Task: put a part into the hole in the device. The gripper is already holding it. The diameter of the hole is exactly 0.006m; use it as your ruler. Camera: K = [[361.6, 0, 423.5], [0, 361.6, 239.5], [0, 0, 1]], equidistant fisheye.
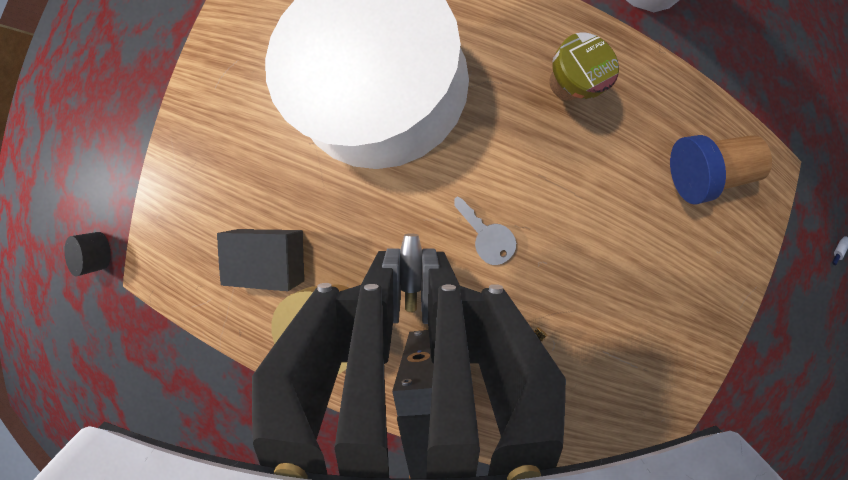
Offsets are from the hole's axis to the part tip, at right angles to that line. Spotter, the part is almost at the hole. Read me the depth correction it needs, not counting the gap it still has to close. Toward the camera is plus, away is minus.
+2 mm

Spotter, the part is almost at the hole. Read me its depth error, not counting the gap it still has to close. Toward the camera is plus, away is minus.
-2 mm

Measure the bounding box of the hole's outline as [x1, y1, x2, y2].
[412, 354, 424, 359]

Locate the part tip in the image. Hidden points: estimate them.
x=410, y=310

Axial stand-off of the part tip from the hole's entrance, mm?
23 mm

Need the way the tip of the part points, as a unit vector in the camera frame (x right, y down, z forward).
[-0.02, 0.97, 0.23]

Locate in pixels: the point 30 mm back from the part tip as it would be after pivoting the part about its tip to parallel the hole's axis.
x=400, y=247

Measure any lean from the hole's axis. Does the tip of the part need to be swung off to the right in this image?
Yes.

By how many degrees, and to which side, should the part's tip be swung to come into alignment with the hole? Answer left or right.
8 degrees, right

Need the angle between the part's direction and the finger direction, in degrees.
90°

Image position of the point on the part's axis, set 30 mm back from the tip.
x=411, y=248

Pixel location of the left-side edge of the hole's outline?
x=412, y=357

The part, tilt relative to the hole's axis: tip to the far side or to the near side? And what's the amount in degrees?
Far side, 8°

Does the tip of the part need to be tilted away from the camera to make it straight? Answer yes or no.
no

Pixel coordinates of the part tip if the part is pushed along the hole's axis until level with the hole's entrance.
x=418, y=354

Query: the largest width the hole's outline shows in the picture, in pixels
13 px

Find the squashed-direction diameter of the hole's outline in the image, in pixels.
5 px

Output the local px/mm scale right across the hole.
2.1
